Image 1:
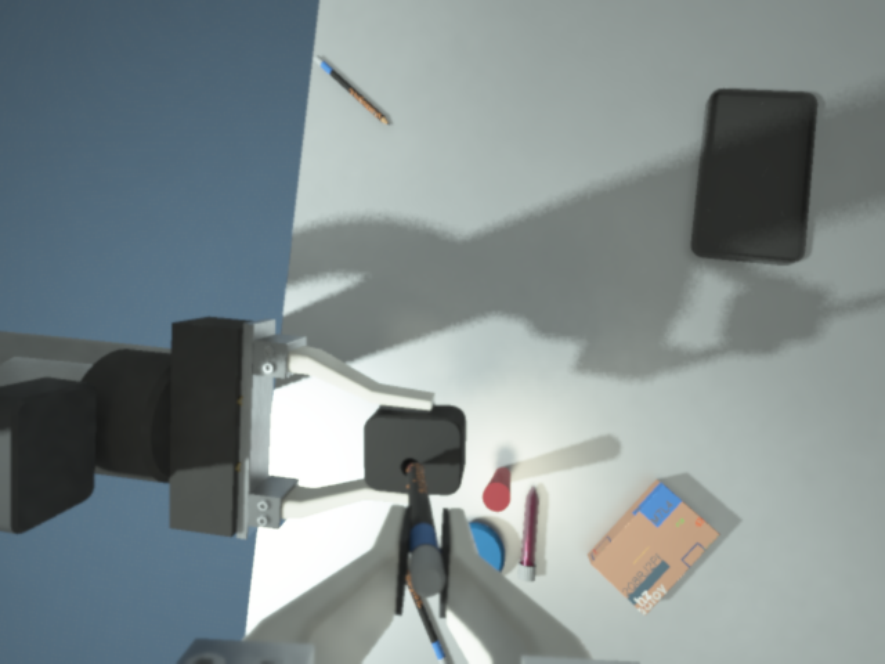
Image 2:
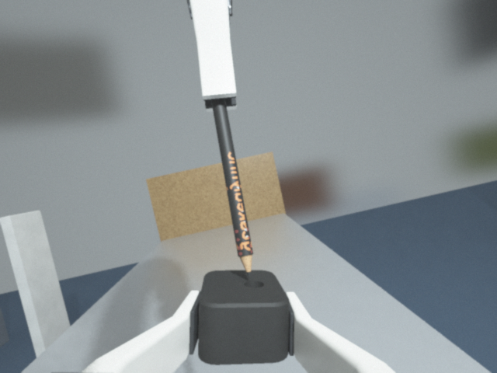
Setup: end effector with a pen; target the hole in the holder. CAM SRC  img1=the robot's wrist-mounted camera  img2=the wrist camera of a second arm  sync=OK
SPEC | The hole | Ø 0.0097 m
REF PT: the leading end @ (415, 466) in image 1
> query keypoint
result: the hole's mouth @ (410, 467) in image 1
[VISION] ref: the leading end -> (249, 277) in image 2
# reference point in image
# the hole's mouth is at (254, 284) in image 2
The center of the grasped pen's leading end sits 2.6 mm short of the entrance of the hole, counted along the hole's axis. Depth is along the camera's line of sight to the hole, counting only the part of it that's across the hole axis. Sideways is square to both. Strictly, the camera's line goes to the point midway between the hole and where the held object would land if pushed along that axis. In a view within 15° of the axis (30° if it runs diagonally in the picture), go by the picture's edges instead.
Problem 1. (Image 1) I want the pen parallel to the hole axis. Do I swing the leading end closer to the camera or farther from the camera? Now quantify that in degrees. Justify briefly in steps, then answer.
Leading end at (415, 466)
50 mm back along its center line: (418, 493)
If it were straight, that would be at (390, 518)
The difference has a component of 31.8 px closer to the camera
At about 2.51 px/mm, that's 31.8 / 2.51 = 12.7 mm
Its rear end leans asin(12.7 / 50) = 15° that way, so its leading end points farther from the camera
Answer: Closer, 15 degrees
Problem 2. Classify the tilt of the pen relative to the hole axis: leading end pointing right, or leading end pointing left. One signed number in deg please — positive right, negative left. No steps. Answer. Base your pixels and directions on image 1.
-6
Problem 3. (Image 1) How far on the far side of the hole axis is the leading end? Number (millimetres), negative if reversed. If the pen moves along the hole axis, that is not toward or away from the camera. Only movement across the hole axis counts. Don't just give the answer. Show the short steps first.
Image 1: leading end at (415, 466), hole at (410, 467)
Image 2: leading end at (249, 277), hole at (254, 284)
Let g be the gap along the axis, d the offset away from image 1's camera, and s the offset to the right in image 1
s ≈ 1.7 mm
In image 1 it looks -1.6 mm out along the axis: 0.42 g + 0.91 d - 0.01 s = -1.6
In image 2 it looks 3.3 mm out along the axis: 0.95 g - 0.1 d + 0.3 s = 3.3
Solving: g = 2.6 mm, d = -3.0 mm
Answer: -3.0
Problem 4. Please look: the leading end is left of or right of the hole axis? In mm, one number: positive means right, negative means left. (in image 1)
+1.7
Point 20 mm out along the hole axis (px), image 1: (401, 485)
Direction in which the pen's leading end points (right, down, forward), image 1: [-0.08, 0.06, 1.00]
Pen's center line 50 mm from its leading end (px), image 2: (232, 178)
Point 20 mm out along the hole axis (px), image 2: (254, 242)
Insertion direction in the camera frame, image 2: [-0.02, 1.00, 0.00]
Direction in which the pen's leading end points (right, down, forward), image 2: [0.18, 0.97, -0.19]
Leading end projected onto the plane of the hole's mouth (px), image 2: (249, 282)
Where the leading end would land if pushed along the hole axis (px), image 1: (416, 464)
